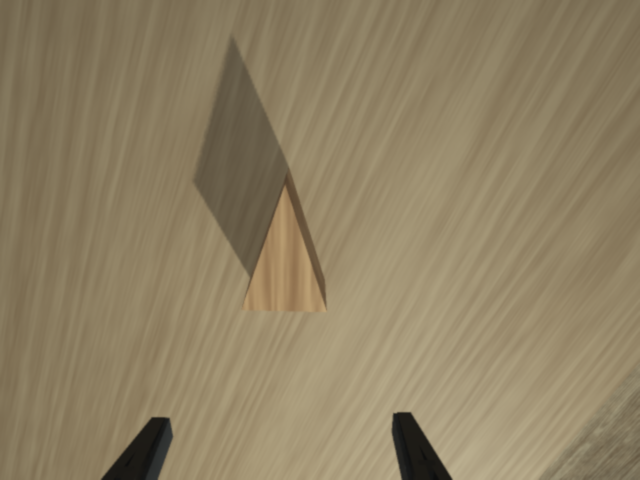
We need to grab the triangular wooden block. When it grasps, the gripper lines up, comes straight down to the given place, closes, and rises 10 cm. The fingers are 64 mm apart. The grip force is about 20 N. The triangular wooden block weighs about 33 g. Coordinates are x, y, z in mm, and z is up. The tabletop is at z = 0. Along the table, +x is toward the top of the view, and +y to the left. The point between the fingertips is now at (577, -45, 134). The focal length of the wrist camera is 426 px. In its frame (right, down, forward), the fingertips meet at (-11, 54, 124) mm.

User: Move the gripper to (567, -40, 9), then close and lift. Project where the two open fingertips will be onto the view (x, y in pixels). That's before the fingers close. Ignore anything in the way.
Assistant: (232, 265) and (344, 263)

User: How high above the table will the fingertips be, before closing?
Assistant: 9 mm

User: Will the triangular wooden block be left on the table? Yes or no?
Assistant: No

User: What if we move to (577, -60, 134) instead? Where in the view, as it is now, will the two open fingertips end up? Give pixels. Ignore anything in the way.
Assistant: (224, 425) and (443, 421)
